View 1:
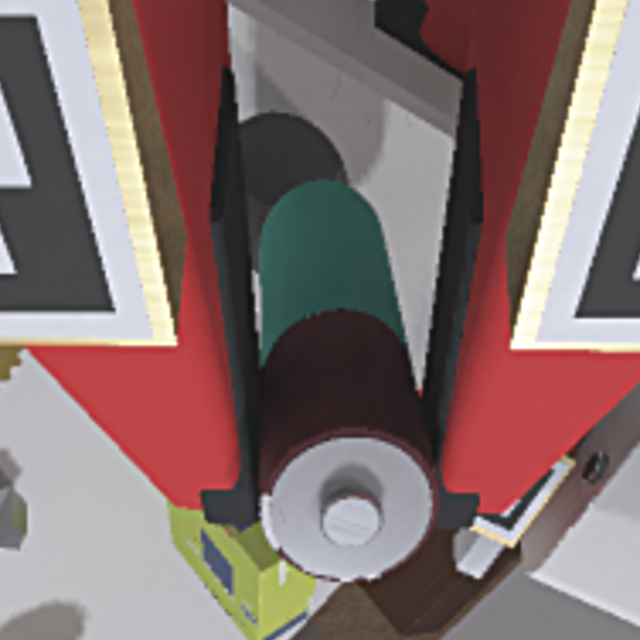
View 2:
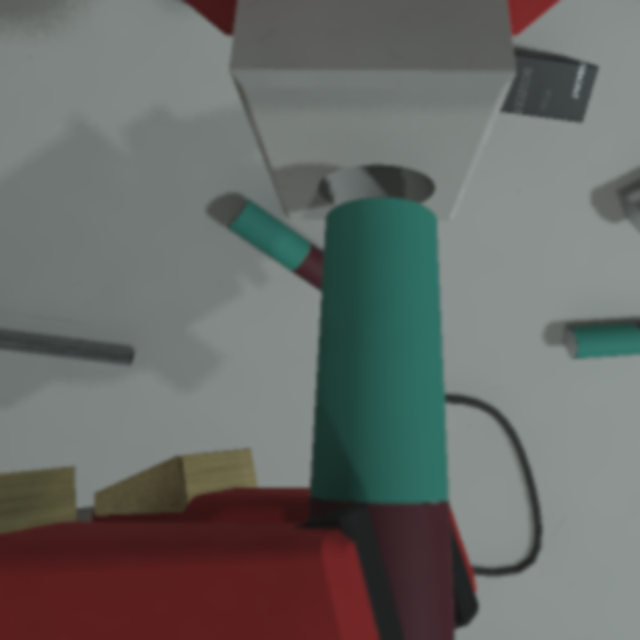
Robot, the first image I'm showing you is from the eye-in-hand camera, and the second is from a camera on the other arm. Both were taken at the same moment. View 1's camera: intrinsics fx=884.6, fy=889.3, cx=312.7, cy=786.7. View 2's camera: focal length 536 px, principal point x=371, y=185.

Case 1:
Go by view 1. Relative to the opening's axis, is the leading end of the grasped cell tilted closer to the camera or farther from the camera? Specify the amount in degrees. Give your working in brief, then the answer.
If it were straight, the grasped cell would be seen about 20° from end-on
It's seen about 21° from end-on
Its rear end leans 21 - 20 = 1° farther from the camera, so its leading end points closer to the camera
Answer: 1 deg closer

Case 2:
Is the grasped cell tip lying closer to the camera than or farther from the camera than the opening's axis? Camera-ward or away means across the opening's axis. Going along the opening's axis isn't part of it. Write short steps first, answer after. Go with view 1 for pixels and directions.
View 1: leading end at x=322, y=251, opening at x=277, y=200
View 2: leading end at x=381, y=218, opening at x=376, y=190
Let g be the gap along the axis, d the offset away from view 1's camera, and s the offset to the right in view 1
s ≈ 5.4 mm
In view 1 it looks 4.2 mm out along the axis: 0.31 g + 0.95 d - 0.07 s = 4.2
In view 2 it looks 3.6 mm out along the axis: 0.92 g - 0.14 d - 0.37 s = 3.6
Solving: g = 6.5 mm, d = 2.7 mm
Answer: farther

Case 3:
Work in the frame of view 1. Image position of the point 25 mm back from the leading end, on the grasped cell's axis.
x=333, y=358

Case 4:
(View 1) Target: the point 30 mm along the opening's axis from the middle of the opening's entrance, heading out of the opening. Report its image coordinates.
x=267, y=318

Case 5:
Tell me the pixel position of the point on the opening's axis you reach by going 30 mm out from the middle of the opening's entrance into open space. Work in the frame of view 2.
x=377, y=418

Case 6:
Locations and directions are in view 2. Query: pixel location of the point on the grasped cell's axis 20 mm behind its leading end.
x=379, y=384

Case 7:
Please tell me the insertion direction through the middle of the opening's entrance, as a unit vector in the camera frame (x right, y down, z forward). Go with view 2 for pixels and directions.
[0.00, -0.91, 0.41]

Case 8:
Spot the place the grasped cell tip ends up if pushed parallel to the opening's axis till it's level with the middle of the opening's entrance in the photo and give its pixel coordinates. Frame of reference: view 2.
x=380, y=172

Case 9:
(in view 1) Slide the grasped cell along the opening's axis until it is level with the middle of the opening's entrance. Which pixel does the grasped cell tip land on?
x=322, y=228
